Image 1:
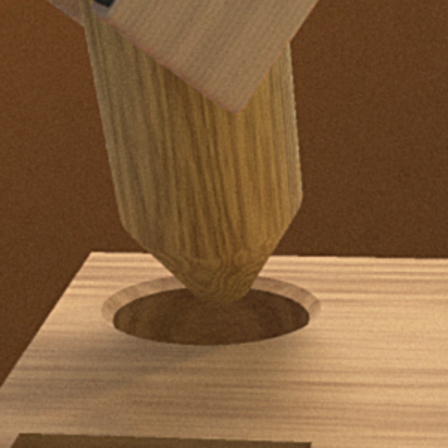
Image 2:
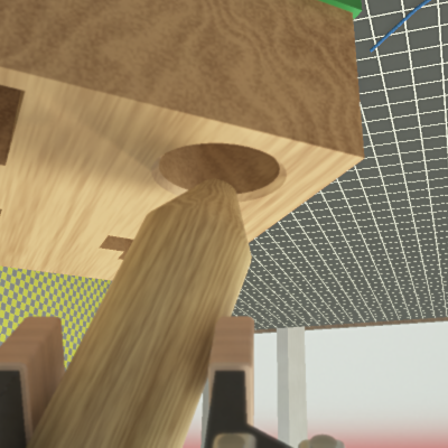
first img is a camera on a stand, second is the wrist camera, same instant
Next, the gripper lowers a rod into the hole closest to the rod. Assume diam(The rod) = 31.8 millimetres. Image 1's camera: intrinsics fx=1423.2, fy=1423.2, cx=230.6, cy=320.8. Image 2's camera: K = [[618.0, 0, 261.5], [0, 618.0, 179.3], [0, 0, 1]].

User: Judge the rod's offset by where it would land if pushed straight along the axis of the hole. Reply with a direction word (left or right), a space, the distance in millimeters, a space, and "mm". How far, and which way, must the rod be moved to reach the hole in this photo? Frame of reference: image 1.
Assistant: left 2 mm
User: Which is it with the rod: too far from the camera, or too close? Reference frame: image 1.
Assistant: Too far from the camera, 1 mm.
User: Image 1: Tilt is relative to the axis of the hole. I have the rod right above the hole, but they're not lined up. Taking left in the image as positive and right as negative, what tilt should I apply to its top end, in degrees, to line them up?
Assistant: -5°
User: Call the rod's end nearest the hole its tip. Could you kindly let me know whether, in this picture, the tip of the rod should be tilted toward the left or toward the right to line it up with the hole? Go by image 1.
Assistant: The tip should be tilted toward the left.
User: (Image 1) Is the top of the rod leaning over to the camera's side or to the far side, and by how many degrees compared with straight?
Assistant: To the camera's side, 20 degrees.
